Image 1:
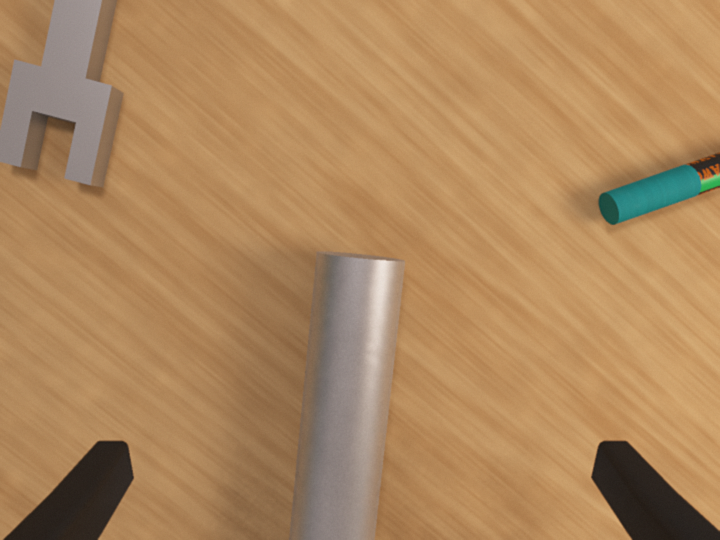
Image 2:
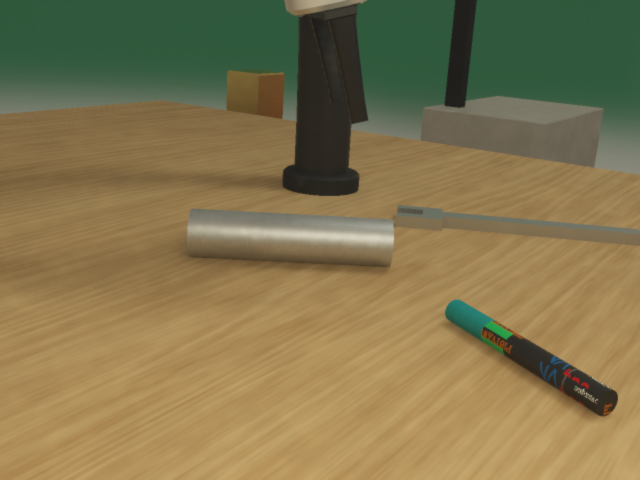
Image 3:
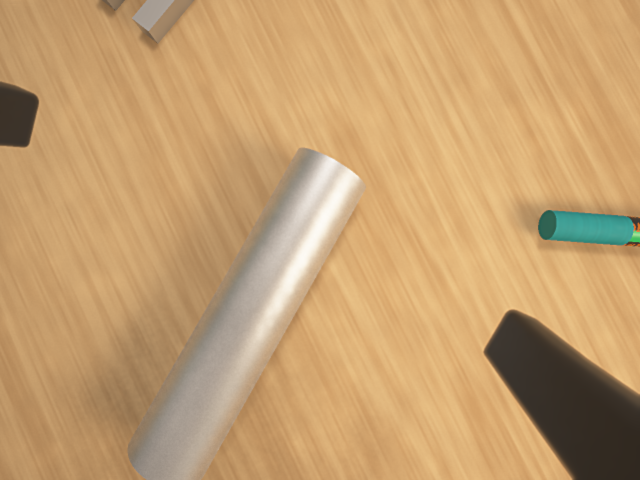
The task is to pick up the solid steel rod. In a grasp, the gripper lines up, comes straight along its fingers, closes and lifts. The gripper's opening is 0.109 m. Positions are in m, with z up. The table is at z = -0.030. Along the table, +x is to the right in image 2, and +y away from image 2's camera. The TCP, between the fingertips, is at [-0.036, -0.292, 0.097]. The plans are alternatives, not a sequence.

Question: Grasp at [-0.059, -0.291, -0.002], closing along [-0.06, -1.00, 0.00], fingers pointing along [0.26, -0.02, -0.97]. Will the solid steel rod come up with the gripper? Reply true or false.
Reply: false

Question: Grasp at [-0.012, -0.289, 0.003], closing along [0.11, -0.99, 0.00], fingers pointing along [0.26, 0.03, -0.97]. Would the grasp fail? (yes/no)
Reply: yes
